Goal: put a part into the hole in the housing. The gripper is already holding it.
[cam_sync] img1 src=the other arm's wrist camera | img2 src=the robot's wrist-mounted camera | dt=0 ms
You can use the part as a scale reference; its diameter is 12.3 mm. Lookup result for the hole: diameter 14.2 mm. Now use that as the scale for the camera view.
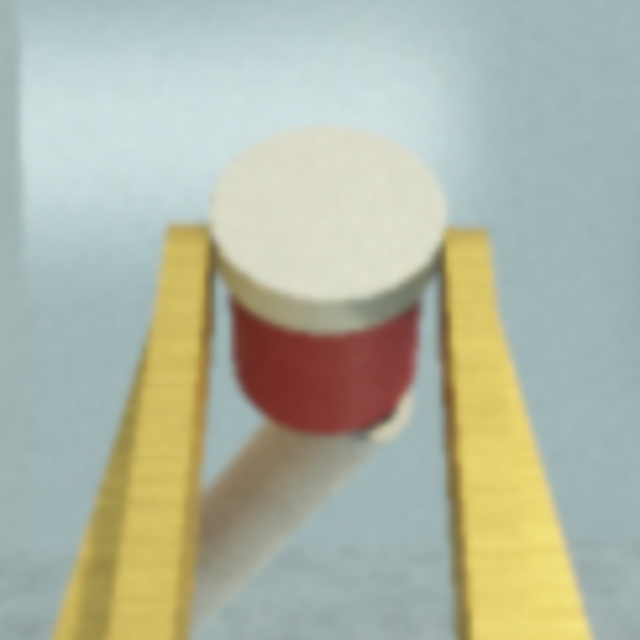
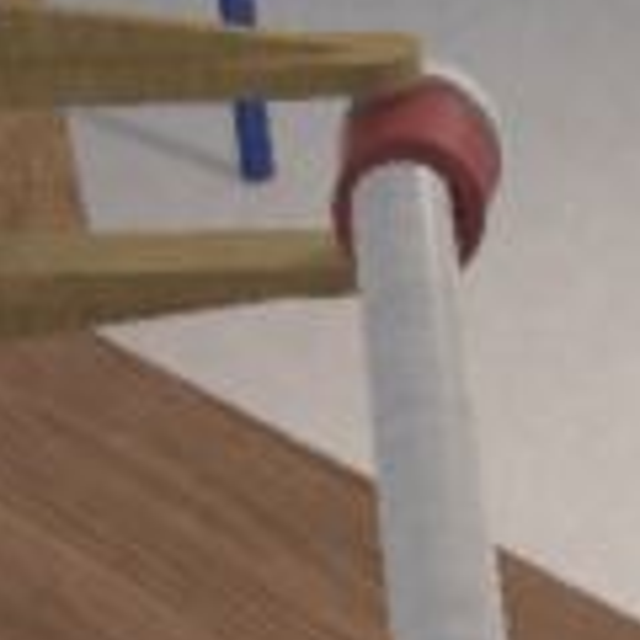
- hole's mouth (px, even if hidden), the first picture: [324, 356]
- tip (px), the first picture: [361, 389]
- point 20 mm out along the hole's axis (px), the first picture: [322, 460]
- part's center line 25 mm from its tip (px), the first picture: [279, 479]
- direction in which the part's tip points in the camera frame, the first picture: [0.39, -0.57, -0.72]
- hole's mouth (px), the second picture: [408, 215]
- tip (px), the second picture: [400, 201]
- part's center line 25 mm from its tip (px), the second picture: [417, 356]
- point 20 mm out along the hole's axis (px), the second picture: [395, 282]
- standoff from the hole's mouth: 6 mm
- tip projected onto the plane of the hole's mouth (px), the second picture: [404, 183]
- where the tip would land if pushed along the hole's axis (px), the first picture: [363, 358]

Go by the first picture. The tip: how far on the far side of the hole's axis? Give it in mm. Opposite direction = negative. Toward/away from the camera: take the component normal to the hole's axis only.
0

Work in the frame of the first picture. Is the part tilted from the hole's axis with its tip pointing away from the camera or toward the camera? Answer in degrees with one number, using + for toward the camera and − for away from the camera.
7

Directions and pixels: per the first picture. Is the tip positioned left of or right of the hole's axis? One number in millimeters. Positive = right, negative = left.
4
